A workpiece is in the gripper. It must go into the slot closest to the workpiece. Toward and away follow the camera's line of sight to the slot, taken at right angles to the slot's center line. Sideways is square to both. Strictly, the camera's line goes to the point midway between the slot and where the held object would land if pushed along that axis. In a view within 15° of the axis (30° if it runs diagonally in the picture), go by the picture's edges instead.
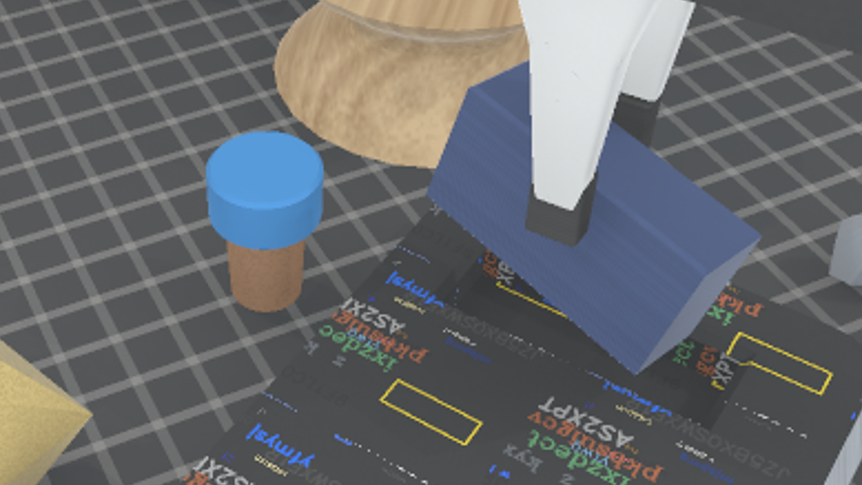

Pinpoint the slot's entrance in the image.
[589, 324]
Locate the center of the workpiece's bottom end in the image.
[552, 266]
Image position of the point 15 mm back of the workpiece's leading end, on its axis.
[581, 213]
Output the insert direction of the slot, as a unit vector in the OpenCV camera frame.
[0.03, 0.63, 0.78]
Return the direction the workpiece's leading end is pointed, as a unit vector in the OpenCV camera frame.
[-0.17, 0.61, 0.78]
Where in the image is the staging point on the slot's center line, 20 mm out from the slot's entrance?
[609, 257]
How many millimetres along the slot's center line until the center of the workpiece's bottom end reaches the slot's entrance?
13 mm
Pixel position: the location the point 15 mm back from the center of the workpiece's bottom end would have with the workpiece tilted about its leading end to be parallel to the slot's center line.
[566, 212]
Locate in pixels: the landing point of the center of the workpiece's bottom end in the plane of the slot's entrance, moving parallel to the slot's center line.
[541, 310]
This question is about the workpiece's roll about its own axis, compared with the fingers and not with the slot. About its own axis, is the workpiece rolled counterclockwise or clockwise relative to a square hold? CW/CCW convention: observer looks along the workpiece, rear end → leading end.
Clockwise
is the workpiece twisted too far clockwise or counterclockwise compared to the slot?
clockwise
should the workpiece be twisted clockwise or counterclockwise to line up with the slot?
counterclockwise
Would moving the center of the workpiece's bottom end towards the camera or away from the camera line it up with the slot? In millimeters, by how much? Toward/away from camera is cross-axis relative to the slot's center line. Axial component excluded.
1 mm towards
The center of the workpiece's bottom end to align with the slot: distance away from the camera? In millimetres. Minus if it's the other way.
-1
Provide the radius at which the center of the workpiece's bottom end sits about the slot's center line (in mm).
10
